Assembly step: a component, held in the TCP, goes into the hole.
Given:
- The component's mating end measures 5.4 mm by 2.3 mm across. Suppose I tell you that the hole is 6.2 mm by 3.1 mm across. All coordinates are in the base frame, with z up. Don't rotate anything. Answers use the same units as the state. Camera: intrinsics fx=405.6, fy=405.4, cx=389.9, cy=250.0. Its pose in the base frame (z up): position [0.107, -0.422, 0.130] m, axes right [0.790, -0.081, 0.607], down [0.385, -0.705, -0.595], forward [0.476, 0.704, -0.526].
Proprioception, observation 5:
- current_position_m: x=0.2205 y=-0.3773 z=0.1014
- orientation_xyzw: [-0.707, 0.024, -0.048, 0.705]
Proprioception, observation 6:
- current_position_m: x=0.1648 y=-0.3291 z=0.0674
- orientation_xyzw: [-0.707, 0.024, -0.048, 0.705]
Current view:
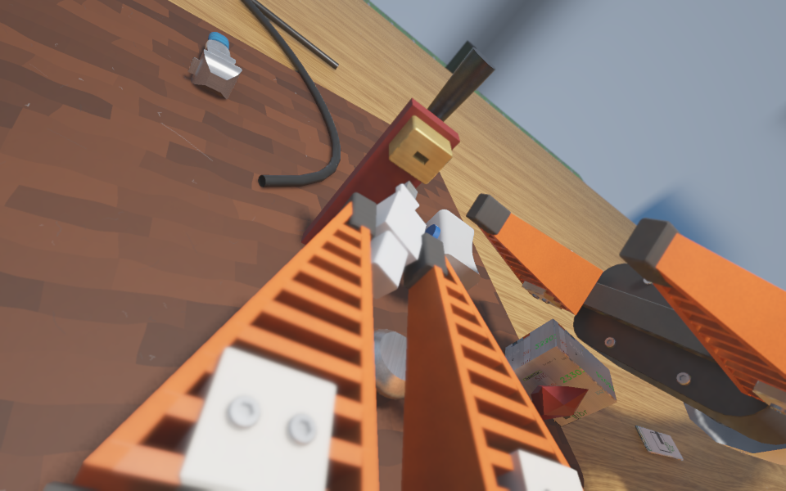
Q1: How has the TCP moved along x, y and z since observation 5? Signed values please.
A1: x=-0.0557 y=0.0482 z=-0.0340
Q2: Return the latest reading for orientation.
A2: [-0.707, 0.024, -0.048, 0.705]
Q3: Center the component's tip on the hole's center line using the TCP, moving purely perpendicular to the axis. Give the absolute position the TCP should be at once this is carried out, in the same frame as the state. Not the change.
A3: x=0.1641 y=-0.3290 z=0.0749
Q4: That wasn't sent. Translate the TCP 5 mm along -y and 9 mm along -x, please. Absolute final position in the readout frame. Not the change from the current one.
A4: x=0.1558 y=-0.3341 z=0.0674
